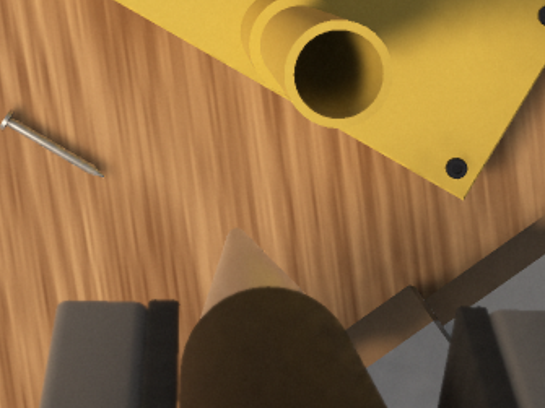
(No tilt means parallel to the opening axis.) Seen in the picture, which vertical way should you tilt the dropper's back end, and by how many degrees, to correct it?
Down, 4°
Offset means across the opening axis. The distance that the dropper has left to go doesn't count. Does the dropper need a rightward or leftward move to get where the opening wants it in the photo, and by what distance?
Rightward, 14.0 mm
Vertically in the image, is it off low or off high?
Low
